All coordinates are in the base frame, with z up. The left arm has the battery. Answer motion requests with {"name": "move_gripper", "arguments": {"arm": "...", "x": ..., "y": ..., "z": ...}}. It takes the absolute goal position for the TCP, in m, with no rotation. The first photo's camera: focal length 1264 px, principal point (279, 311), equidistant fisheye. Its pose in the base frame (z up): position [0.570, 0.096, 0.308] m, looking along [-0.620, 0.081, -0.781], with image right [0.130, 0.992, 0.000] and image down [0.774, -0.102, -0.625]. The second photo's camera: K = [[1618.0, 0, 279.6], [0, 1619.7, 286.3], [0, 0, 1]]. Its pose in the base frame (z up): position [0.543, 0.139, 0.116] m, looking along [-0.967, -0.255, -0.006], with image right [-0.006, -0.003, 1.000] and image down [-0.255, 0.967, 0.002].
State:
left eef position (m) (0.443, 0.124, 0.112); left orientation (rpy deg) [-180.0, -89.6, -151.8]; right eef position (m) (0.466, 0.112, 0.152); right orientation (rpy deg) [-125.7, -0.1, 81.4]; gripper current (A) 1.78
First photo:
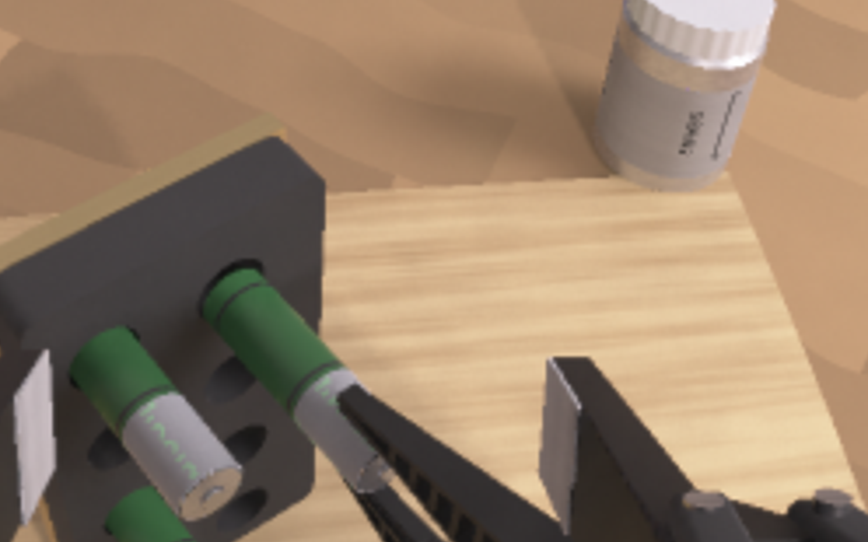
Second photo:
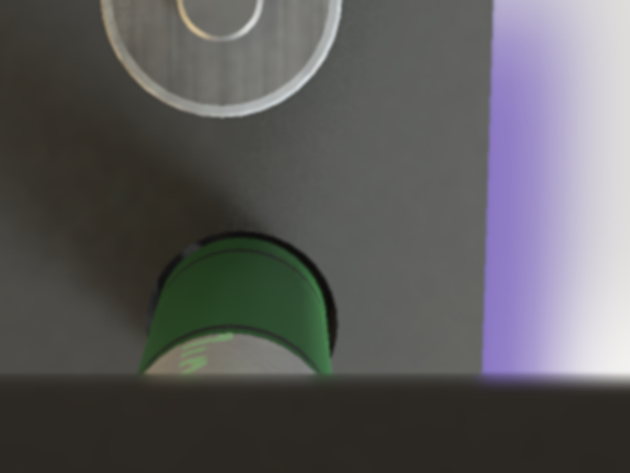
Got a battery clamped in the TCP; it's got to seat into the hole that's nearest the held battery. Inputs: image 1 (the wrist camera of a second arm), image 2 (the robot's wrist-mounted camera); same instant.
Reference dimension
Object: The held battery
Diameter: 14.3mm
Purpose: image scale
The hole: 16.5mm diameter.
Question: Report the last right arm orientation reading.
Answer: [-125.7, -0.1, 81.4]

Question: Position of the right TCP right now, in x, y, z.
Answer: (0.466, 0.112, 0.152)

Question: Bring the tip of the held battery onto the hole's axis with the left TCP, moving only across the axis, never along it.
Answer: {"name": "move_gripper", "arguments": {"arm": "left", "x": 0.443, "y": 0.125, "z": 0.112}}

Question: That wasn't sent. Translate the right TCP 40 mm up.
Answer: {"name": "move_gripper", "arguments": {"arm": "right", "x": 0.466, "y": 0.112, "z": 0.192}}
